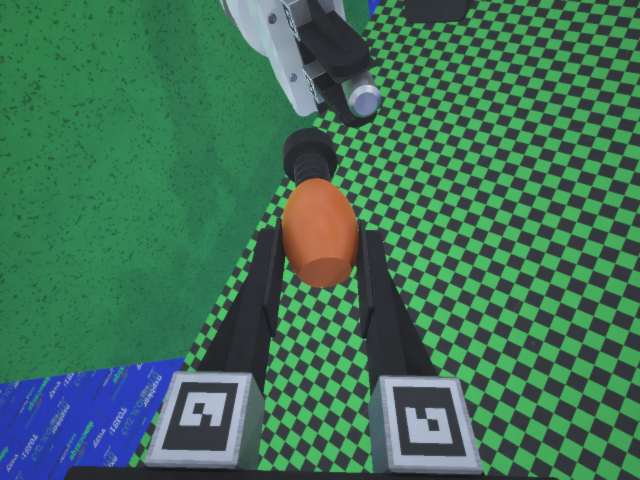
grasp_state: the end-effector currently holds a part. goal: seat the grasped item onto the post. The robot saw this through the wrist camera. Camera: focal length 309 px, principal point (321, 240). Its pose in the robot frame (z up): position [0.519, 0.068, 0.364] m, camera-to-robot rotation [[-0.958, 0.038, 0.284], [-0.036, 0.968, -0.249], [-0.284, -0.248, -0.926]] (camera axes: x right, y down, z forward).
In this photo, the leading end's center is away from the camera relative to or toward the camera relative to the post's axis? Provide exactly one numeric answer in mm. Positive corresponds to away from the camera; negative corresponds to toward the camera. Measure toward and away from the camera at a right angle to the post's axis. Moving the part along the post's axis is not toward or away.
12.8

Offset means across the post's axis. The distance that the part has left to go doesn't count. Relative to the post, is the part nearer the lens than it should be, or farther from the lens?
Farther

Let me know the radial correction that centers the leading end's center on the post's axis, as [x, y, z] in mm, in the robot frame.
[-27.9, -11.9, 9.3]

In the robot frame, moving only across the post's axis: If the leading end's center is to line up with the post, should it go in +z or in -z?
+z

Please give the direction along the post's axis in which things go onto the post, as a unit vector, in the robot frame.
[0.25, -0.89, -0.37]
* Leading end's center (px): (308, 151)
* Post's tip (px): (365, 104)
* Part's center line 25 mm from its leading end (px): (313, 187)
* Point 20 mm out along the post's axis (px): (376, 129)
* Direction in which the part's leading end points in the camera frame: [-0.11, -0.76, 0.64]
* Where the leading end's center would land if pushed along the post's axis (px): (308, 149)
